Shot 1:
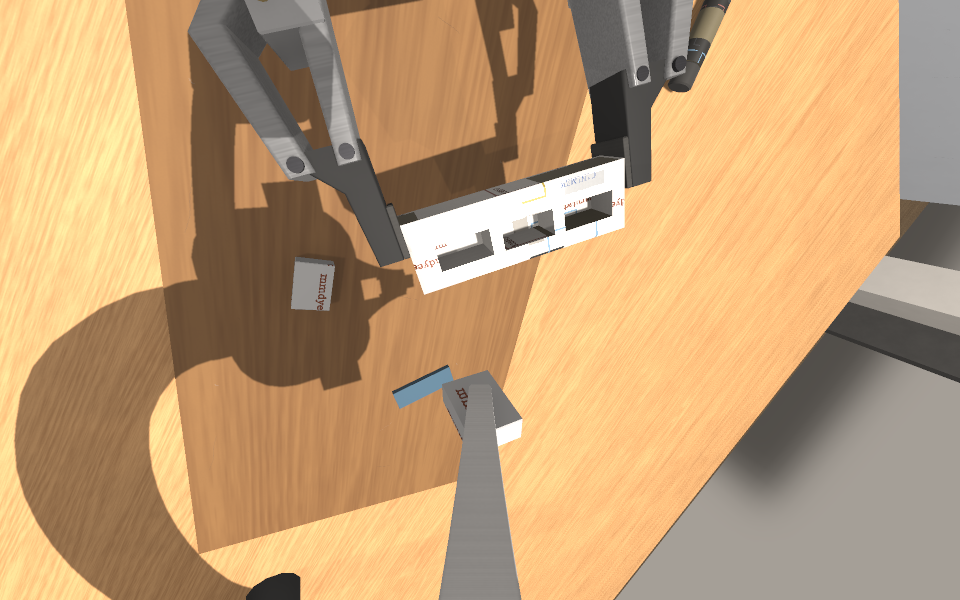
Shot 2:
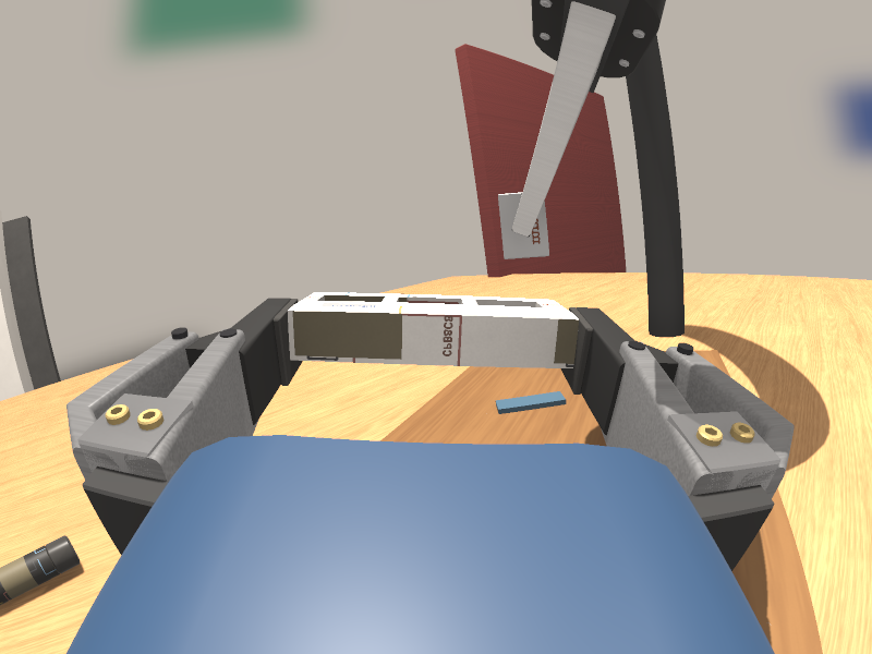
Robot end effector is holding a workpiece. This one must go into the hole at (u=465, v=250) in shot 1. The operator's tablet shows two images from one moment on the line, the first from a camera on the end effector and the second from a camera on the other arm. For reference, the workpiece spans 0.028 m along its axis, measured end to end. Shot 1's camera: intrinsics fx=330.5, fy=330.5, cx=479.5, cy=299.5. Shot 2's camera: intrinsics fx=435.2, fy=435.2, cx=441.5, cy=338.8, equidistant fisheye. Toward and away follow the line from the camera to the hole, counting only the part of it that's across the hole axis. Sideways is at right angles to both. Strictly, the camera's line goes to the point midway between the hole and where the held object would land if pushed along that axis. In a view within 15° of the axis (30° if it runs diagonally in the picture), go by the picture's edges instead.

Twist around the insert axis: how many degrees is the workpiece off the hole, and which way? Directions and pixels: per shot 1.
12°, clockwise
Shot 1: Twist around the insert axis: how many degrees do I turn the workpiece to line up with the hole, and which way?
12°, counterclockwise
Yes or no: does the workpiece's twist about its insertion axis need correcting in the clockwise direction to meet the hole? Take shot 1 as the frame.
No
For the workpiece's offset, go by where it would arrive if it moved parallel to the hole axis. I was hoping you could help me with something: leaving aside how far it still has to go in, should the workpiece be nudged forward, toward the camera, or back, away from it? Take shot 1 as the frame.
forward
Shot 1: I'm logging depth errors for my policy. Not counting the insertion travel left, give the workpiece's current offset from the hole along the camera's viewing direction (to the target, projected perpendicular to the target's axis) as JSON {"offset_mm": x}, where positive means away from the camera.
{"offset_mm": 46.8}
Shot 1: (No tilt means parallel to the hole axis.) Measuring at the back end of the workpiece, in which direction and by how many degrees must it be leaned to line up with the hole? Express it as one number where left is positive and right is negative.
+7°
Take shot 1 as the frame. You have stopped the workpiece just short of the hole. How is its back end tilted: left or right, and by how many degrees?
Right, 7°
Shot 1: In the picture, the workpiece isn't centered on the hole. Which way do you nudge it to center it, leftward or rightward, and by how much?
Rightward, 22.7 mm
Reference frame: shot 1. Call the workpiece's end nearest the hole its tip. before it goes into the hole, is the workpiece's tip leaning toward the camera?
yes
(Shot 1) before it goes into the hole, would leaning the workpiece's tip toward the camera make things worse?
yes
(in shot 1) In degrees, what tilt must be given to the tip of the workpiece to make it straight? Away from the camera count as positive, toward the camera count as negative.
+5°
